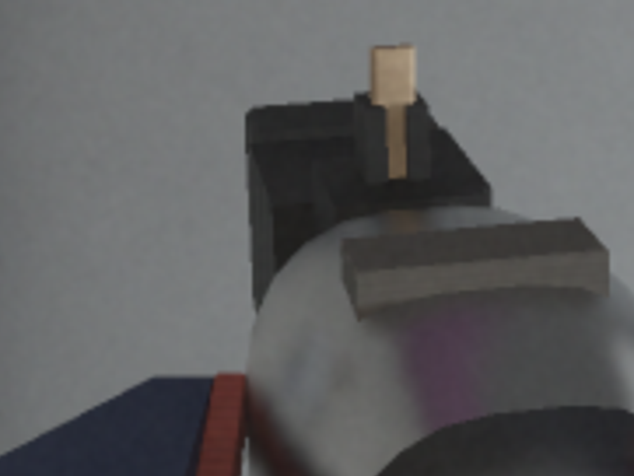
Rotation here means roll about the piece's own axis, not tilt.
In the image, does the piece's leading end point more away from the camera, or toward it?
away
